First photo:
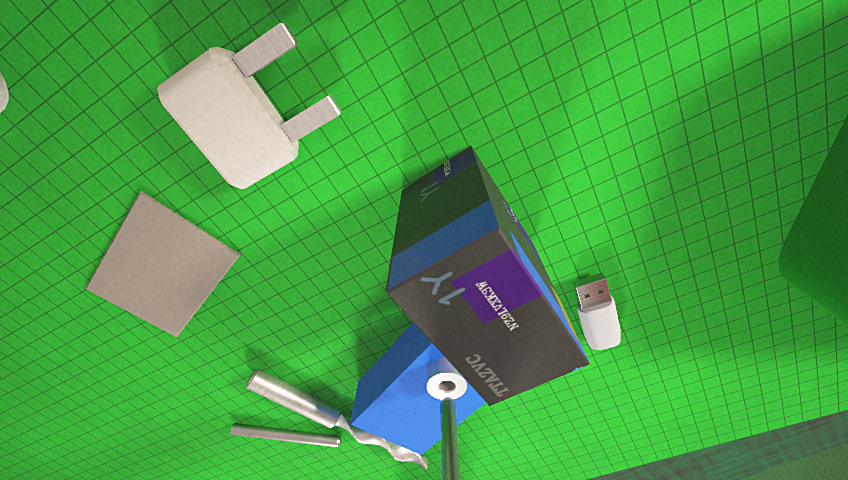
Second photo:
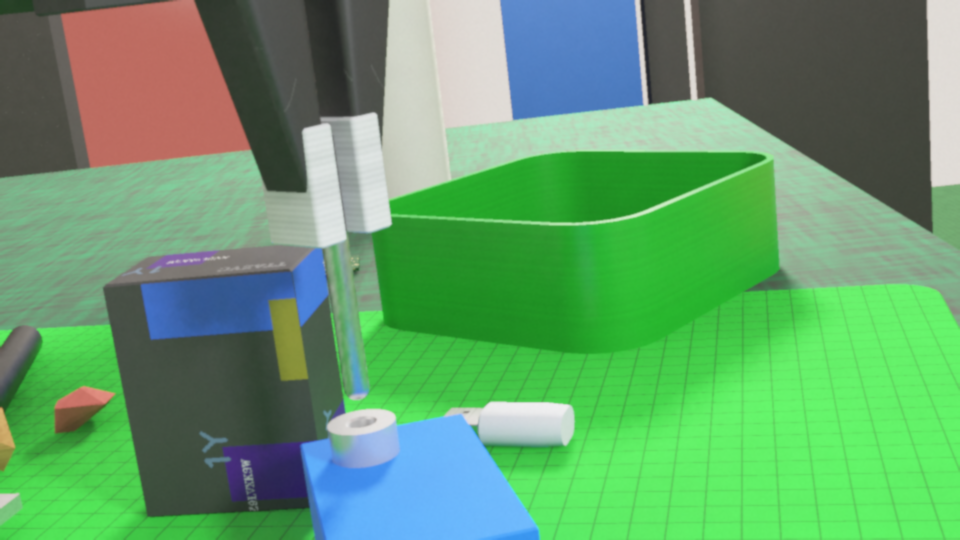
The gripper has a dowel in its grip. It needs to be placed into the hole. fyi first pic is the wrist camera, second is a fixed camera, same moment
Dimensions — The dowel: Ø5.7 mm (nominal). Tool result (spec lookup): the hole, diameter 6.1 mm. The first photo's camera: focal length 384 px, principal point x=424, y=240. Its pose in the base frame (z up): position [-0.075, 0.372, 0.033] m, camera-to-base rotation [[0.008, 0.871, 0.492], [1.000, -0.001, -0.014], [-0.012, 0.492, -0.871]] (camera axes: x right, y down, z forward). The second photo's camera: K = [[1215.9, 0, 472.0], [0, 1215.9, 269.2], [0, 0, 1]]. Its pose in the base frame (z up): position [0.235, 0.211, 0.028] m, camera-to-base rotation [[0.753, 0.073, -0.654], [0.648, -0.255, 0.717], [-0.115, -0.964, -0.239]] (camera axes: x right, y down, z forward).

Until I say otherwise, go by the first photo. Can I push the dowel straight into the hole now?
Yes. It's lined up and straight, so push it straight in.
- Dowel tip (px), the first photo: x=447, y=398
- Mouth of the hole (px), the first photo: x=446, y=386
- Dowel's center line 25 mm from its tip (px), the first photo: x=450, y=467
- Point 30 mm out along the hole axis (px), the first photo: x=450, y=466
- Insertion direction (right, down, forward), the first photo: [0.01, -0.49, 0.87]
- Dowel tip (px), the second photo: x=358, y=399
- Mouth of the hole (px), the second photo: x=361, y=421
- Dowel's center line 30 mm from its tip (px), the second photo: x=338, y=266
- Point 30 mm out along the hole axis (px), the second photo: x=342, y=290
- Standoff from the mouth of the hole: 5.3 mm
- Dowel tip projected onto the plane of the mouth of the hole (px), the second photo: x=361, y=421
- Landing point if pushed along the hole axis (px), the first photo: x=447, y=386
